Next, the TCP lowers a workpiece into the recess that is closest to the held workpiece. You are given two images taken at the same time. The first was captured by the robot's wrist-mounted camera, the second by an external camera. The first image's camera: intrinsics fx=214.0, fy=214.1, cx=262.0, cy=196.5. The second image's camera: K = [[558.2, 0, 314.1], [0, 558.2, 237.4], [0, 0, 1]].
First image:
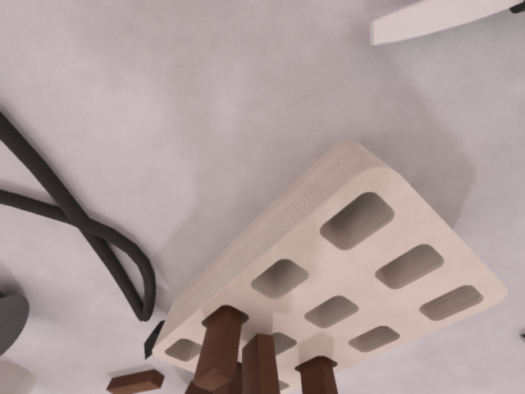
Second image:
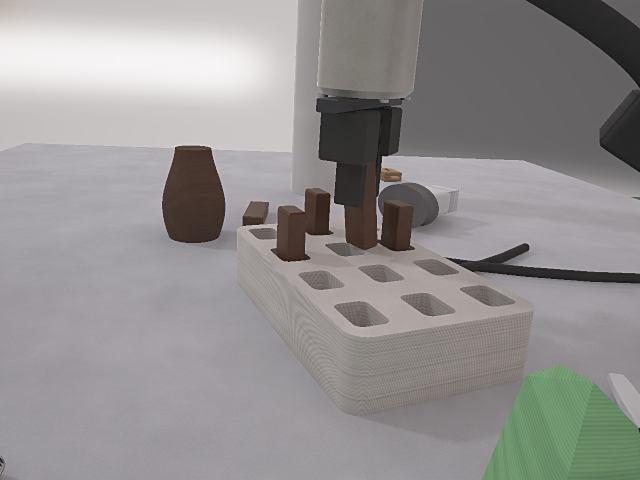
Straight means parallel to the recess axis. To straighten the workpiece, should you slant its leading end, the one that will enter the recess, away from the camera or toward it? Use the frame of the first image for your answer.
away

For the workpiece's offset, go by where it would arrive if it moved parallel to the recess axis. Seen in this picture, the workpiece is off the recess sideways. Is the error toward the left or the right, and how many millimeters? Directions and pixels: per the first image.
Toward the left, 9 mm

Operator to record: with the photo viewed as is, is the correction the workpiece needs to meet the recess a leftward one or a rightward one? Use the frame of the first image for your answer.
Rightward

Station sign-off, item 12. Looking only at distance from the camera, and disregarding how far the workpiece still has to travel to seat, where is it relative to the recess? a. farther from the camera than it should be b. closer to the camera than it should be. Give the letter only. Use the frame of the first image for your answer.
b

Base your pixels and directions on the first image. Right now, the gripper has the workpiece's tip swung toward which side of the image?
Left

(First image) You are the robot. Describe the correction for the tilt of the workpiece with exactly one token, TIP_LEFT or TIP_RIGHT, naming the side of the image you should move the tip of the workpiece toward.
TIP_RIGHT

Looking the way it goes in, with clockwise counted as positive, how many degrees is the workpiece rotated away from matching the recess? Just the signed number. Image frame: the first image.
-11

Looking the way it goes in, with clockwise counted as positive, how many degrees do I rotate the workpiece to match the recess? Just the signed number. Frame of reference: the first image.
+11

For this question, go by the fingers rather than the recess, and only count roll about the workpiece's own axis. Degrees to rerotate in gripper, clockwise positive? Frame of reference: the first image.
-29°

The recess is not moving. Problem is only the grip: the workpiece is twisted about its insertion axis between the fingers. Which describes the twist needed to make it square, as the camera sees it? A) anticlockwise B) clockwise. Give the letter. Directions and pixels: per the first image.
A

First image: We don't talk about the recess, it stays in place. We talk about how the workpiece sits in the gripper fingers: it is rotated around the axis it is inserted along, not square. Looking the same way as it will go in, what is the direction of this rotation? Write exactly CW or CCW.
CW
